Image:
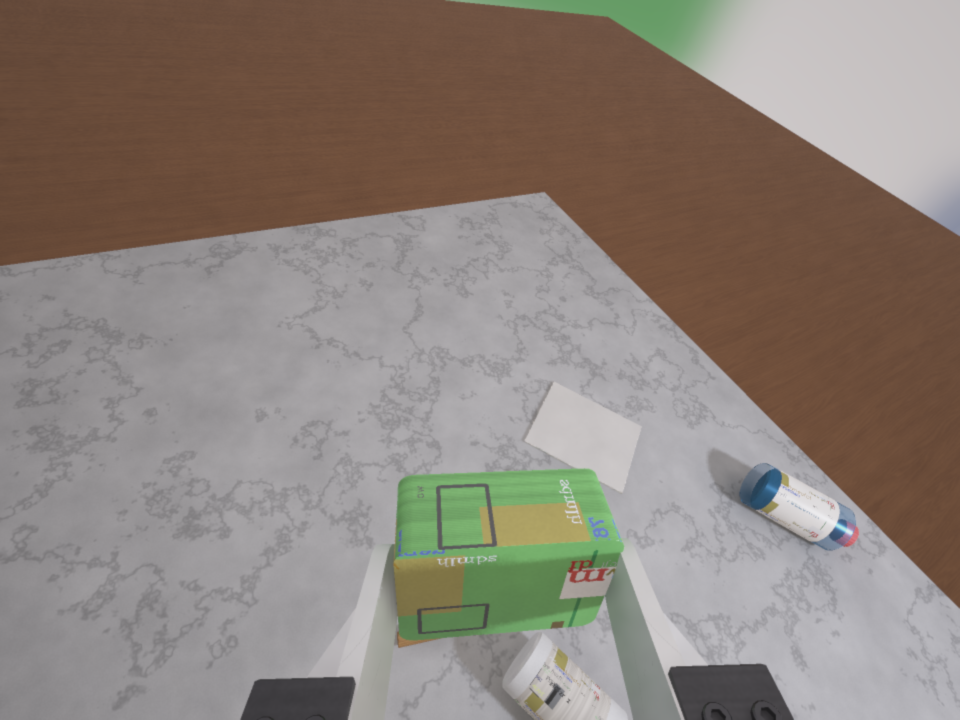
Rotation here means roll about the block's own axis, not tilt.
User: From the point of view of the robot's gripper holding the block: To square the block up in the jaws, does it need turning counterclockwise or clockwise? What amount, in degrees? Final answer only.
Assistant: Counterclockwise, 4°
